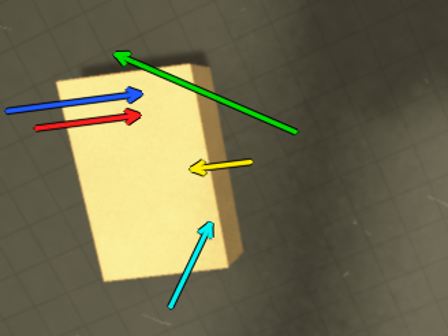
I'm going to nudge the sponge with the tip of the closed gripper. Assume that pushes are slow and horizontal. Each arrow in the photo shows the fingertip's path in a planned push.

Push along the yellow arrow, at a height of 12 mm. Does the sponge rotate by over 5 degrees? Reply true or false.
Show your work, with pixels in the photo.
The push goes from [250, 161] to [192, 169].
In the photo, it goes mostly left.
The center of mass is at [157, 173].
The push's line passes through the center of mass.
Pushing left, through the center of mass, slides it with almost no turn.
Answer: false
